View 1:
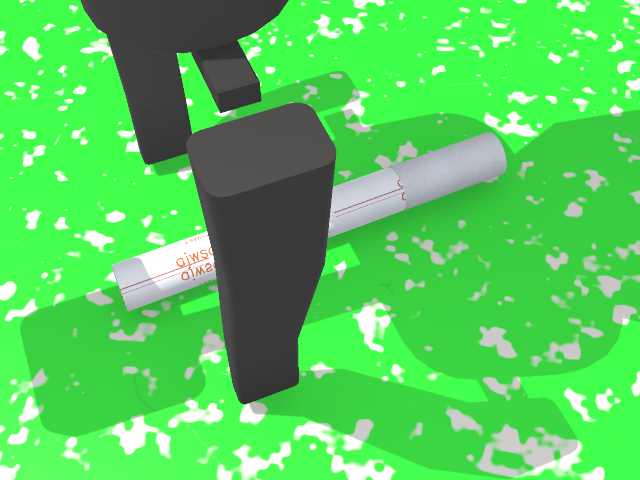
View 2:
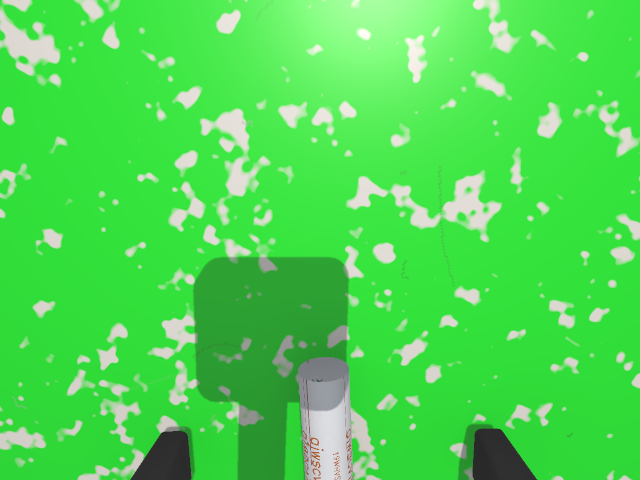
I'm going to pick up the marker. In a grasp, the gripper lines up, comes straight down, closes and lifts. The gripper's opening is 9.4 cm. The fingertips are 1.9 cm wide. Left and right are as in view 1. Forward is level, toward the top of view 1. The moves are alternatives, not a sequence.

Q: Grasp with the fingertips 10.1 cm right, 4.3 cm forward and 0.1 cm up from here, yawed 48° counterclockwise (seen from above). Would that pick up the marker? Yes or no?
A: No

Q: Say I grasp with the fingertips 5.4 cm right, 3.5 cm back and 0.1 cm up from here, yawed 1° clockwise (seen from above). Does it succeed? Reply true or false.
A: false

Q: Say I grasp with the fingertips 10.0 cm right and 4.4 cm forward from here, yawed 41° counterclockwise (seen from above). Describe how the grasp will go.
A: It slips out as the fingers close.
